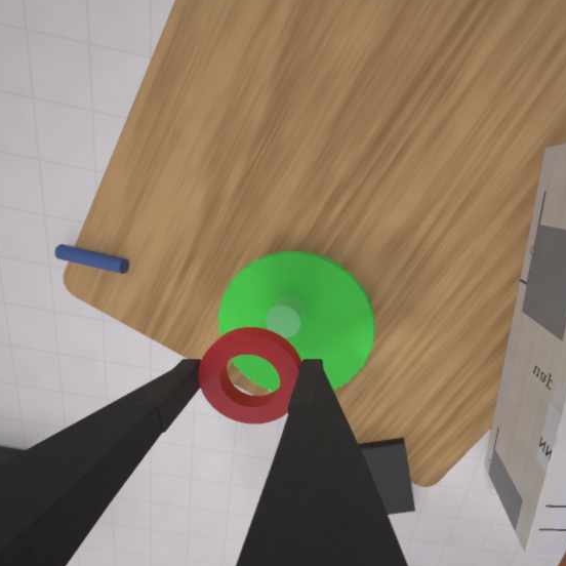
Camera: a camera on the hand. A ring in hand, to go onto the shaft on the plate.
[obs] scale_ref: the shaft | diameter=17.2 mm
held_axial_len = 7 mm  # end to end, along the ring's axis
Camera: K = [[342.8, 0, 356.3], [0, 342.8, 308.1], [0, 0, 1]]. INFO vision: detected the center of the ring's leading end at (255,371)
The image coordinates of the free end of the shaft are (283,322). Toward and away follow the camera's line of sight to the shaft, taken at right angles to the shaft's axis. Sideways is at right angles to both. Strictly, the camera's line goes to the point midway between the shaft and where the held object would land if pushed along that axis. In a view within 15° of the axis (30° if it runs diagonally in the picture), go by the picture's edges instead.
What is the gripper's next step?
It's lined up and straight, so push it straight on.
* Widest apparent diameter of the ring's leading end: 98 px
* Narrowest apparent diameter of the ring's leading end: 84 px
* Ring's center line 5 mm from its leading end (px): (251,378)
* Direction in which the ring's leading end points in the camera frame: [0.00, -0.33, 0.94]
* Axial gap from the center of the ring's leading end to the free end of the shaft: 49.0 mm
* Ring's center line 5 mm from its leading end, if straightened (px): (251,378)
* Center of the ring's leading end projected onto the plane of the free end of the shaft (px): (283,322)
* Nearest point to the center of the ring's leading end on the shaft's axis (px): (255,371)
